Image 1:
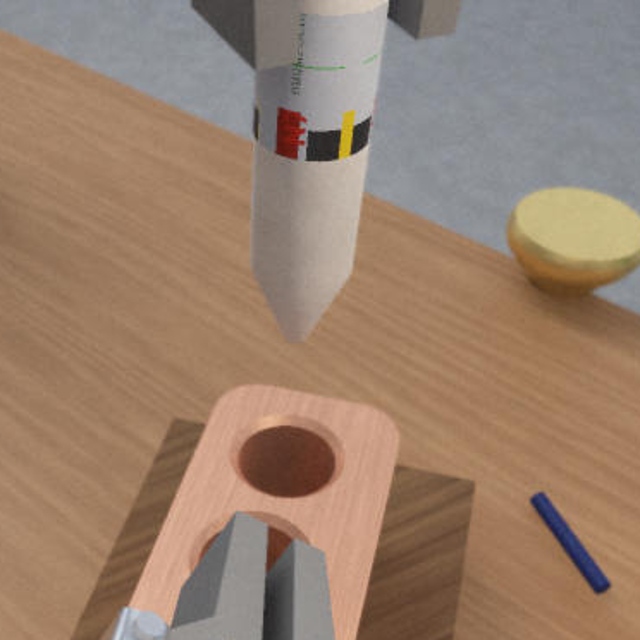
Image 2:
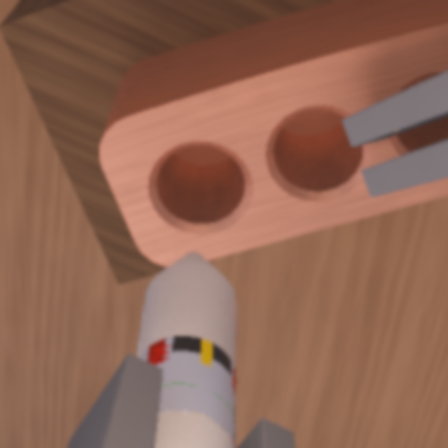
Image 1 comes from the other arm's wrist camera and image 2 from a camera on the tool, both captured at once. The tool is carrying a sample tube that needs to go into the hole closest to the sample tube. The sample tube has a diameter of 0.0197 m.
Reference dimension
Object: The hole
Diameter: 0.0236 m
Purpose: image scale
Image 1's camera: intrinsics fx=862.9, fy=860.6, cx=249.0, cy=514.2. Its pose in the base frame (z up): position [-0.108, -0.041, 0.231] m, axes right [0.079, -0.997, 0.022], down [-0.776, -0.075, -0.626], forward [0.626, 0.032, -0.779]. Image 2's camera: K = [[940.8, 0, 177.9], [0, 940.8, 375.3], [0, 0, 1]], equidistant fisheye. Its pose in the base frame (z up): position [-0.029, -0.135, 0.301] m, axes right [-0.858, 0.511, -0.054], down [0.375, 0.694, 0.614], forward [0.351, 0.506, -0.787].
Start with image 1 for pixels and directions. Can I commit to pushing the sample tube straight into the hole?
Yes. It's lined up and straight, so slide it straight in.
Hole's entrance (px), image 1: [287, 454]
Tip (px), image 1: [294, 335]
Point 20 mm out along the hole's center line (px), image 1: [292, 393]
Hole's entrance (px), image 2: [200, 188]
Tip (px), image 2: [193, 260]
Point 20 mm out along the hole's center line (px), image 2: [197, 225]
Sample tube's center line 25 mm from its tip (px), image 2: [189, 322]
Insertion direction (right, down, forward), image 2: [0.05, -0.61, 0.79]
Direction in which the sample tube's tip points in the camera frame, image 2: [0.05, -0.61, 0.79]
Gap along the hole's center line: 35.8 mm
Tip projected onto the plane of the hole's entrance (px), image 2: [199, 191]
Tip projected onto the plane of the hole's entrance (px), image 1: [285, 452]
